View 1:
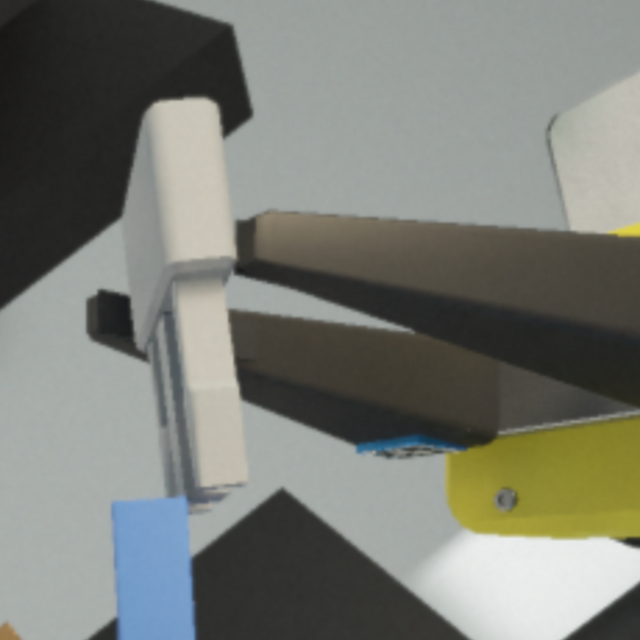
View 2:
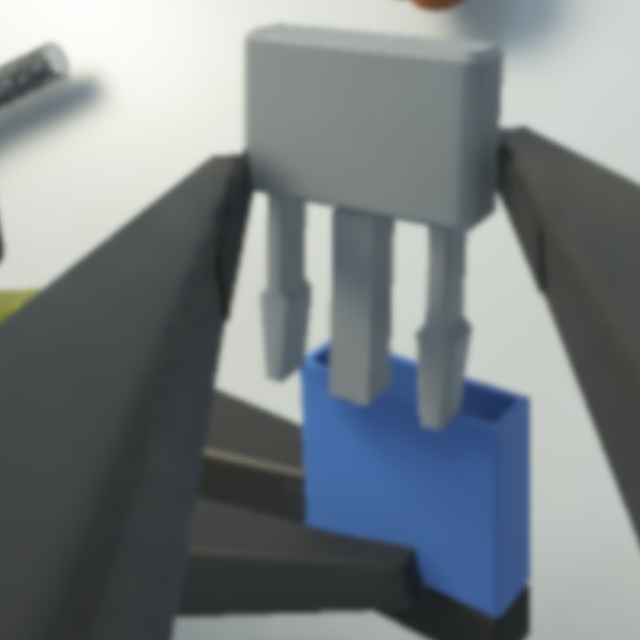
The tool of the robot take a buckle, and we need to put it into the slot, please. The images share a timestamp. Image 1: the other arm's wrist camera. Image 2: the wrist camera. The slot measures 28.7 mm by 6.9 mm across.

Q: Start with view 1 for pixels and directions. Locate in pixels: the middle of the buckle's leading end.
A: [204, 501]

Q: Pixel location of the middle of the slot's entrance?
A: [149, 512]

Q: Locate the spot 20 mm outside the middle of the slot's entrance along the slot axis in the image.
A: [141, 369]

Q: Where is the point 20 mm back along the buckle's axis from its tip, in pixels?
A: [186, 356]

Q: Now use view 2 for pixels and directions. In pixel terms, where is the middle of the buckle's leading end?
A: [359, 392]

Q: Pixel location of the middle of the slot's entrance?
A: [409, 378]

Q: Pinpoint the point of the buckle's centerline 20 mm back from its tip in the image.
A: [363, 246]

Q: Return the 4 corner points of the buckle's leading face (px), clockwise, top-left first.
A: [263, 378], [288, 359], [460, 408], [440, 431]

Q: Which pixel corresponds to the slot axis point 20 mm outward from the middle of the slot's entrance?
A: [405, 238]

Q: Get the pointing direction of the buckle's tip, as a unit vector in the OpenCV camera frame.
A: [-0.01, 0.98, 0.21]

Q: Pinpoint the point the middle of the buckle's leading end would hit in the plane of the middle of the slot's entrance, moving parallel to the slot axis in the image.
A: [359, 398]

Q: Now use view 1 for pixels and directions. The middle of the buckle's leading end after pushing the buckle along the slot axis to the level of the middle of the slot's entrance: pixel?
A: [205, 506]

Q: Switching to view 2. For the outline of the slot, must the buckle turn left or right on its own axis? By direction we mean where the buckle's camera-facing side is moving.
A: left

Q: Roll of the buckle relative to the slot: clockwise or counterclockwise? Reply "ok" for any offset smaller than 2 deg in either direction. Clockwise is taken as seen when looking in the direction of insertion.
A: counterclockwise

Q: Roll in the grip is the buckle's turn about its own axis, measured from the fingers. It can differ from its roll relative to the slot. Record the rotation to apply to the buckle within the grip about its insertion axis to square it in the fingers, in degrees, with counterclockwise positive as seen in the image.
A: +28.5°

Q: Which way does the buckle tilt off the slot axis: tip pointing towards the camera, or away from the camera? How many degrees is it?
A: 2.2 deg towards

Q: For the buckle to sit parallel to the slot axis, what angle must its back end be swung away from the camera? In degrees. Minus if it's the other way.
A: -2.2

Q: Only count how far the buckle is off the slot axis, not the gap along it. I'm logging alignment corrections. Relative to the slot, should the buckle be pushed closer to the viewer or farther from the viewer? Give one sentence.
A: It should be pushed farther from the viewer.

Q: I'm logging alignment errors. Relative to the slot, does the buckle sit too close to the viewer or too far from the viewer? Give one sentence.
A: It sits too close to the viewer.

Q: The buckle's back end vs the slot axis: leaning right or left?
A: right

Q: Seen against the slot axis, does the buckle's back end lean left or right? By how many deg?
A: 3.3 deg right
